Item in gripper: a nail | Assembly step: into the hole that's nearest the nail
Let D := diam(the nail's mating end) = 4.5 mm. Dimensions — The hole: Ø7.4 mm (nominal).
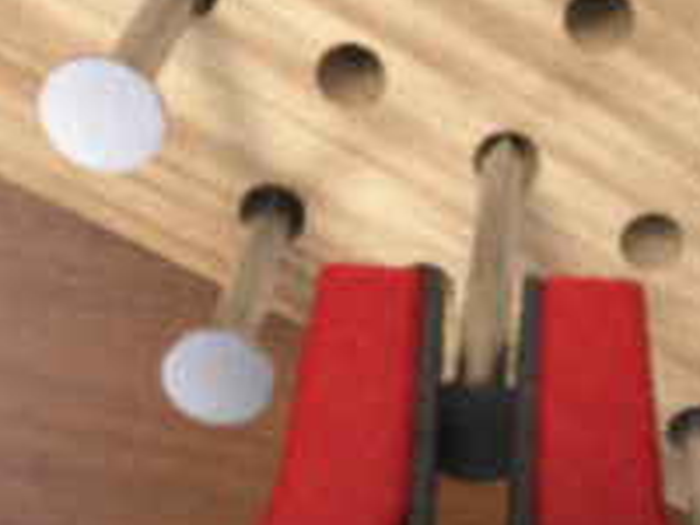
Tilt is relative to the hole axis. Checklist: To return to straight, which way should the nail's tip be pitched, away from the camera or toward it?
The tip should be pitched 3° away from the camera.
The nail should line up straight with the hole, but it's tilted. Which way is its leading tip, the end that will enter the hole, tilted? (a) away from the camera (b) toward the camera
b
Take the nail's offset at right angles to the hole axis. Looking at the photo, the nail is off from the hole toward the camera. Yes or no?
Yes
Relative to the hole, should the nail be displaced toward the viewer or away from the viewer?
Away from the viewer
